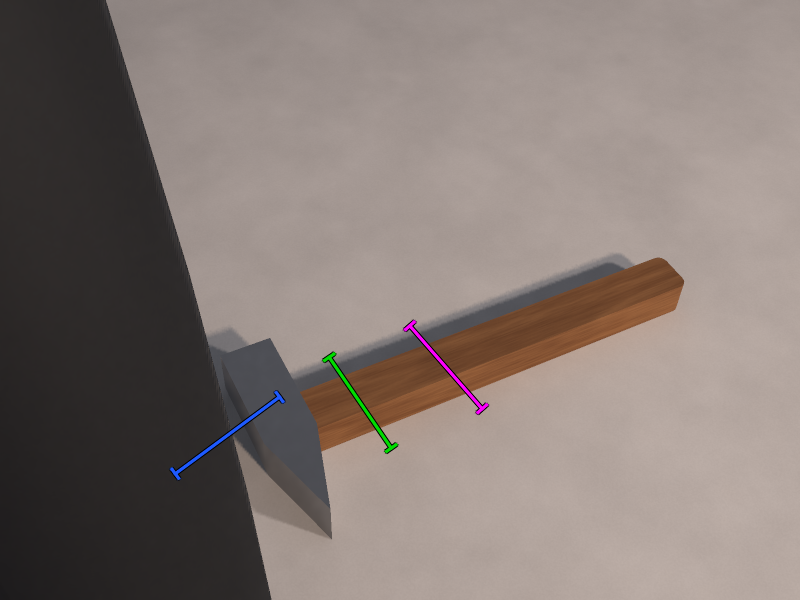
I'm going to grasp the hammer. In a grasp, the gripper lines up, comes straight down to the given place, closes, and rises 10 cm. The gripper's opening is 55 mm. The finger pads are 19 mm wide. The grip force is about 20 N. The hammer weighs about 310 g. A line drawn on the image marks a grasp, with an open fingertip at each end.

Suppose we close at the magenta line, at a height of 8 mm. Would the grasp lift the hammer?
Yes.
